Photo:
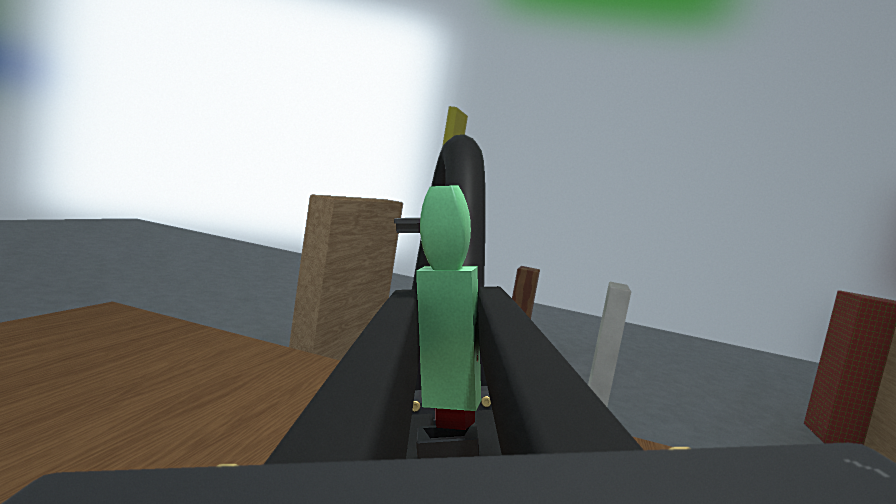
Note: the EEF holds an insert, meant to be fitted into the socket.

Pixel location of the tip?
x=452, y=425
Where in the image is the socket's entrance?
x=447, y=431
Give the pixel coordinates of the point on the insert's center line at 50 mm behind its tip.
x=446, y=246
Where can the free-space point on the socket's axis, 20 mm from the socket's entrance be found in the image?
x=442, y=362
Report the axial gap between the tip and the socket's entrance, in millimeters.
1.4 mm
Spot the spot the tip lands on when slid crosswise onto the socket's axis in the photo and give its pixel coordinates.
x=446, y=426
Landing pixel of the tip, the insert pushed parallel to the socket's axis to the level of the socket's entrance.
x=453, y=430
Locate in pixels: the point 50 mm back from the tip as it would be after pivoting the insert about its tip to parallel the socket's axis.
x=440, y=247
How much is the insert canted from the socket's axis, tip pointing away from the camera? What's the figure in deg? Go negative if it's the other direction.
-1
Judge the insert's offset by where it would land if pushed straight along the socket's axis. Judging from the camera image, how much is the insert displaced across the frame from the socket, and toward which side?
1.7 mm toward the right
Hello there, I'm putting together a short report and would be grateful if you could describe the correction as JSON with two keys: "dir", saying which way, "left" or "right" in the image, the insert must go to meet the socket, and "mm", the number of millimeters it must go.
{"dir": "left", "mm": 1.7}
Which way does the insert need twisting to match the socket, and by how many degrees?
Counterclockwise, 15°
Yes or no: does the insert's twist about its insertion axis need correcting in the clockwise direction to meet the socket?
No
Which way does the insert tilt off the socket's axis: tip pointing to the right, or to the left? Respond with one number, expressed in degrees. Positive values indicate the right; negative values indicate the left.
-2
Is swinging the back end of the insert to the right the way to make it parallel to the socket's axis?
no
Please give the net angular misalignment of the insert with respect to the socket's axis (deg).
2 degrees
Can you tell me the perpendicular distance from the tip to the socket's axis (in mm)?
1.8 mm
